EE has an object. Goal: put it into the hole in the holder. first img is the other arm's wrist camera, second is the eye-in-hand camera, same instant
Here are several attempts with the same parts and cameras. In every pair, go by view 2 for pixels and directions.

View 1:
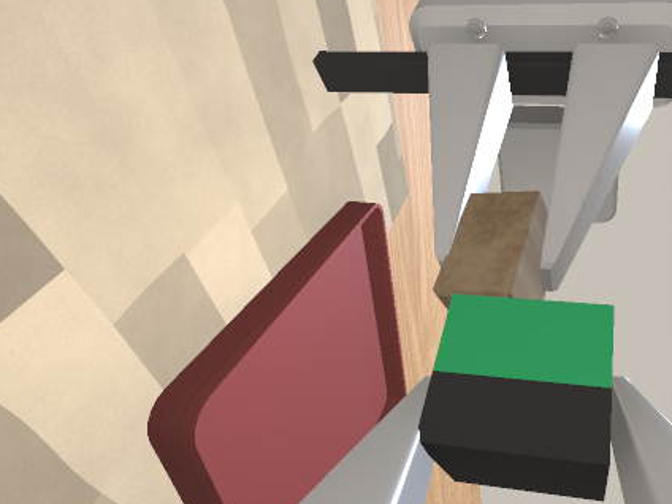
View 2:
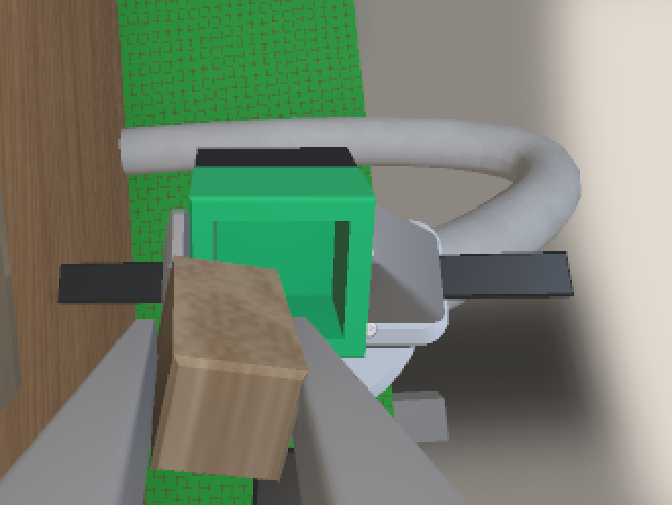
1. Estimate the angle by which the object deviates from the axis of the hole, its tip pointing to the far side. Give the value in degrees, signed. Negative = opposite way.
0
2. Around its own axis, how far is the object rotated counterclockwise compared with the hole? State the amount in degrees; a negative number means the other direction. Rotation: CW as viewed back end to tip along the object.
-11
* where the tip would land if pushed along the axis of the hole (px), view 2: [215, 302]
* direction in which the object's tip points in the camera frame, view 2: [-0.08, -0.29, 0.95]
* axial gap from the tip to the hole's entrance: 0.9 mm

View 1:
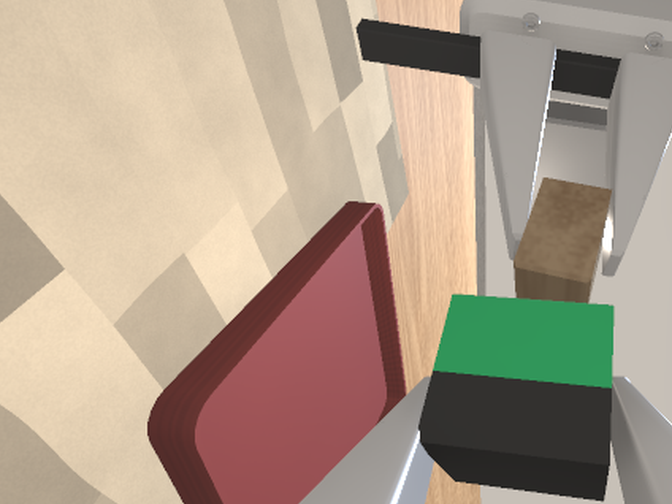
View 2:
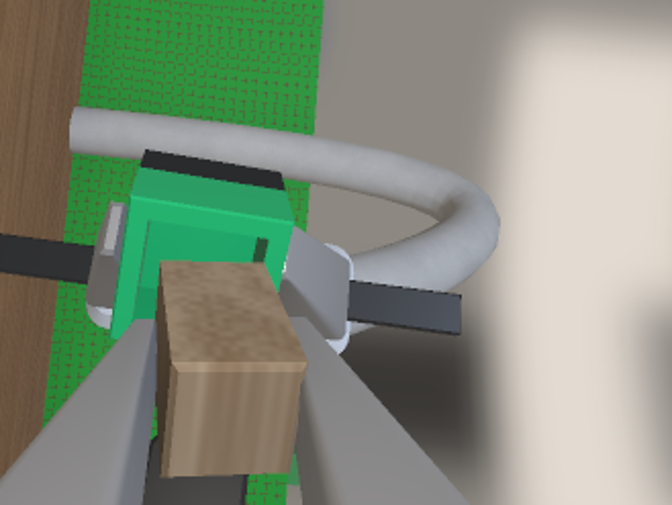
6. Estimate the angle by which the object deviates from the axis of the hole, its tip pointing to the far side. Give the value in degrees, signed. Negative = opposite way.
1
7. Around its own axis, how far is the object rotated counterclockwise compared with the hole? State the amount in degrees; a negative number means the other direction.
4
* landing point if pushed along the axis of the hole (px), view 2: [208, 272]
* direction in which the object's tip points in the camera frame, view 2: [-0.15, -0.29, 0.95]
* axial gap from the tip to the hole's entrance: 10.0 mm

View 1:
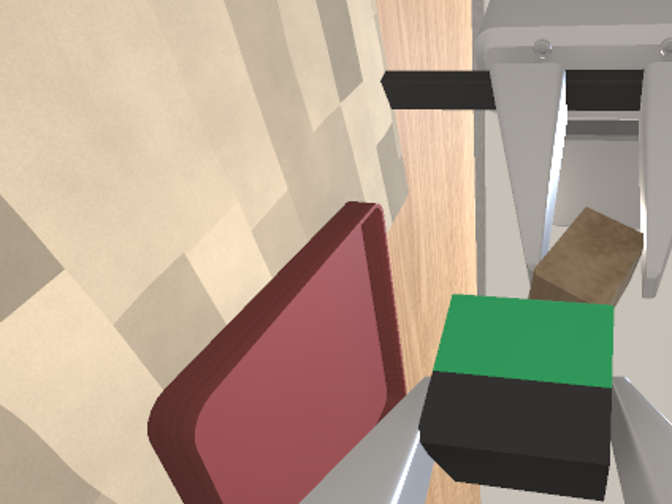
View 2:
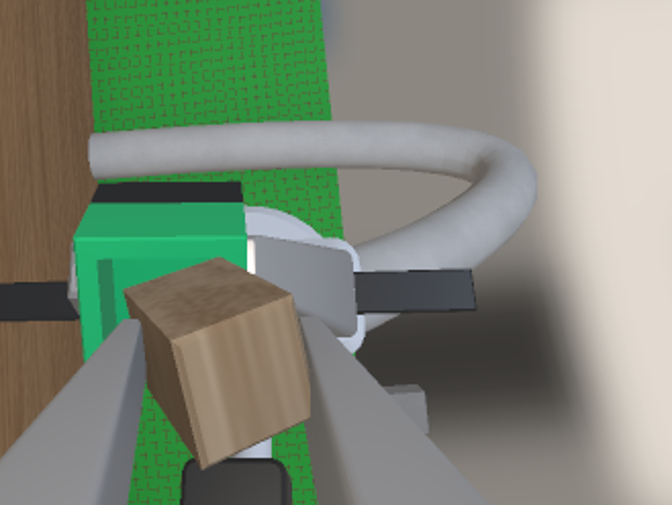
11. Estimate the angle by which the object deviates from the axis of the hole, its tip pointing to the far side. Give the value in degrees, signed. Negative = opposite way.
19
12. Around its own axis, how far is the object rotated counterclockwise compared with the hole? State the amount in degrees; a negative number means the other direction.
10
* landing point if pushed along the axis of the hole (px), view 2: [184, 298]
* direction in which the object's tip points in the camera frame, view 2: [-0.37, -0.02, 0.93]
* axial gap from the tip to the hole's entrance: 5.9 mm

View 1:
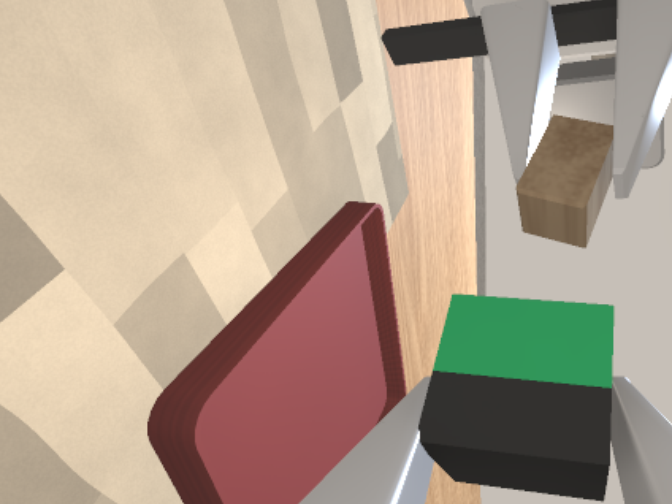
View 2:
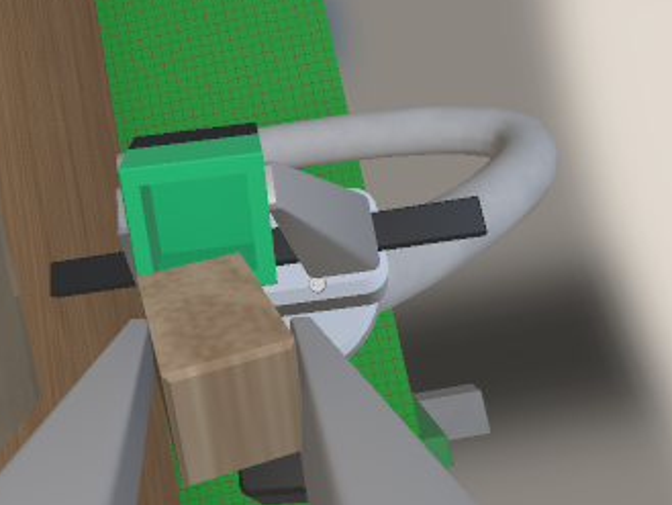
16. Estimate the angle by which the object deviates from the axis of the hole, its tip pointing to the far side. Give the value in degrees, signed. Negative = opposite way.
2
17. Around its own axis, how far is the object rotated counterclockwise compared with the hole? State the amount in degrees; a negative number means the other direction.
1
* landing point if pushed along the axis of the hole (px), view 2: [200, 238]
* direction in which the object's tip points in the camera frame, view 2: [-0.24, -0.25, 0.94]
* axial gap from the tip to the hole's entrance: 25.5 mm

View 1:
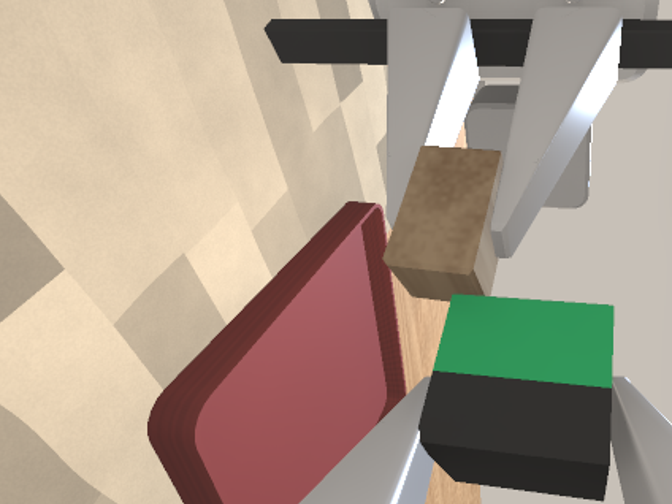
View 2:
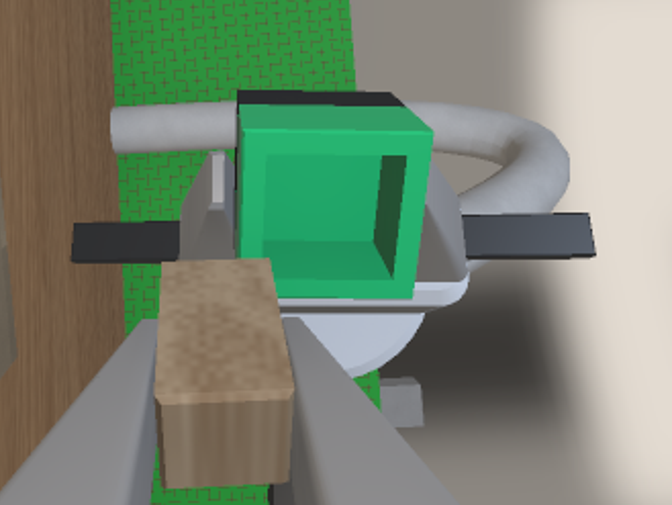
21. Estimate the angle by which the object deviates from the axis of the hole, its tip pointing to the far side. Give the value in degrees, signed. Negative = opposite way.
-8
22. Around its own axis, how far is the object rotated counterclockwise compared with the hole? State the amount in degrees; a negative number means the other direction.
1
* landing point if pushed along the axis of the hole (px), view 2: [216, 293]
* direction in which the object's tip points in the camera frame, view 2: [-0.05, -0.44, 0.90]
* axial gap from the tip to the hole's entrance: 1.4 mm
